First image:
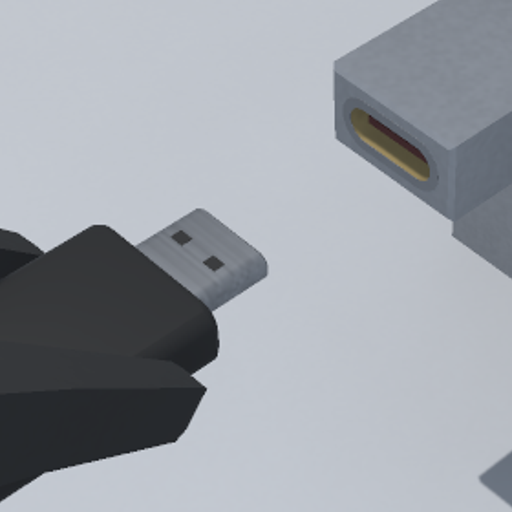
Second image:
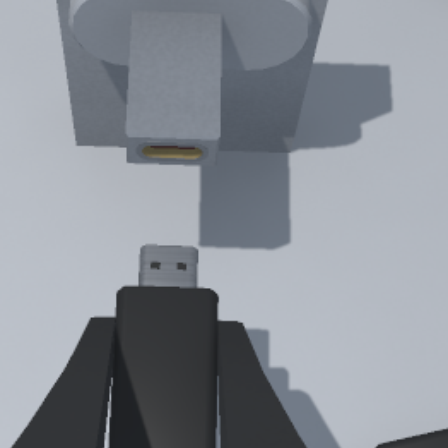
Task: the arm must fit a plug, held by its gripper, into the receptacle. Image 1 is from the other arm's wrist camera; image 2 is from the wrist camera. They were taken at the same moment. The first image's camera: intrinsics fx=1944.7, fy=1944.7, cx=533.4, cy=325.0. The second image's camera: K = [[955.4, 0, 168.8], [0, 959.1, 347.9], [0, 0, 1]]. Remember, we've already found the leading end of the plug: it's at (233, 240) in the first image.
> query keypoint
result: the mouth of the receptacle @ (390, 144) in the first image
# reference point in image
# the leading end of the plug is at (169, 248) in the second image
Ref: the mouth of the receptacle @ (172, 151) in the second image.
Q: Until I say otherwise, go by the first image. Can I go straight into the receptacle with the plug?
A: Yes. It's lined up and straight, so guide it straight in.
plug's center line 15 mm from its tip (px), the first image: (69, 343)
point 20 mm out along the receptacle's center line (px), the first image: (192, 268)
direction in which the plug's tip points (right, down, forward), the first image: [0.69, -0.51, 0.52]
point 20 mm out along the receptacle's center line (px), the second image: (168, 274)
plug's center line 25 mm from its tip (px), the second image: (163, 417)
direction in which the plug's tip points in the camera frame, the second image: [0.03, -0.94, 0.35]
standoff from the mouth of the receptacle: 16.0 mm
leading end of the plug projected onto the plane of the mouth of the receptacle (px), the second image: (172, 151)
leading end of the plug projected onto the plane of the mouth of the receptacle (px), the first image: (390, 142)
